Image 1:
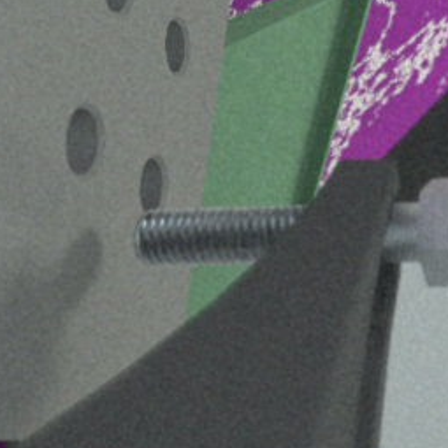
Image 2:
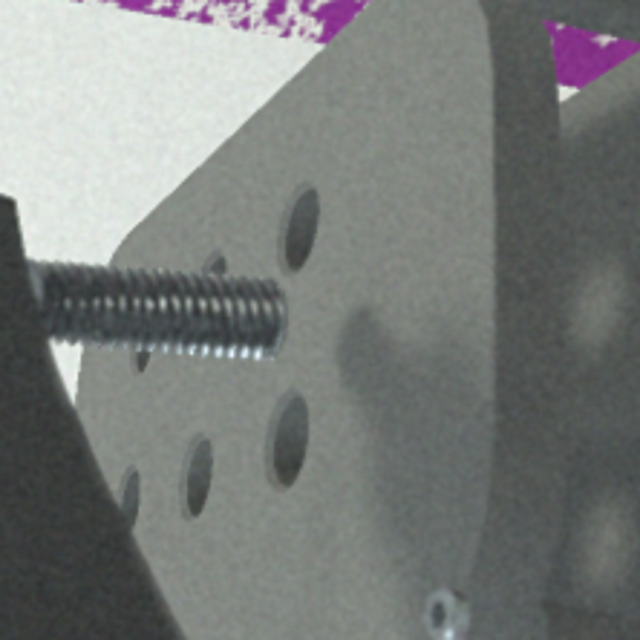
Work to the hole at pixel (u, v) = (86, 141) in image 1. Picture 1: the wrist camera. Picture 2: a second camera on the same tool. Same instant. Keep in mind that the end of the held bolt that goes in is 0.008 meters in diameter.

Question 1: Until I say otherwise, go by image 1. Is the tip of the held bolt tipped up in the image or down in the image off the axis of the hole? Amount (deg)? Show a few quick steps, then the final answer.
Tip at (149, 237)
30 mm back along its center line: (355, 233)
If it were straight, that would be at (363, 236)
The difference has a component of 5.0 px up in the image
At about 7.49 px/mm, that's 5.0 / 7.49 = 0.7 mm
Its back end leans asin(0.7 / 30) = 1° that way, so its tip points down in the image
Final answer: down, 1°
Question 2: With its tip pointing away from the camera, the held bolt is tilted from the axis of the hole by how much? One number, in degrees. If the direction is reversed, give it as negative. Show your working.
If it were straight, the held bolt would be seen about 66° from end-on
It's seen about 58° from end-on
Its back end leans 66 - 58 = 8° closer to the camera, so its tip points farther from the camera
Final answer: 8
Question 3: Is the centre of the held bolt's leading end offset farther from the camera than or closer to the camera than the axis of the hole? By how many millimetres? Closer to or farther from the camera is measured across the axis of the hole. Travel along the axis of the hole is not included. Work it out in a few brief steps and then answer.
Image 1: tip at (149, 237), hole at (86, 141)
Image 2: tip at (271, 319), hole at (285, 439)
Let g be the gap along the axis, d the offset away from image 1's camera, and s the offset downward in image 1
s ≈ 13.1 mm
In image 1 it looks 8.2 mm out along the axis: 0.89 g + 0.46 d - 0.03 s = 8.2
In image 2 it looks -10.8 mm across the axis (down is positive): -0.87 d - 0.5 s = -10.8
Solving: g = 7.1 mm, d = 4.9 mm
Final answer: farther, 4.9 mm
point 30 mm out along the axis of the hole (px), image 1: (305, 139)
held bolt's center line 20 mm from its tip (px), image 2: (68, 303)
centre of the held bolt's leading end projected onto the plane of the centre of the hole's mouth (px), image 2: (341, 334)
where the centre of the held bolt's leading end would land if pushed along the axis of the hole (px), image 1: (99, 237)
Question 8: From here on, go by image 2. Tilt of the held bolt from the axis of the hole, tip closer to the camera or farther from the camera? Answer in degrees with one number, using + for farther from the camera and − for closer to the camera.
3
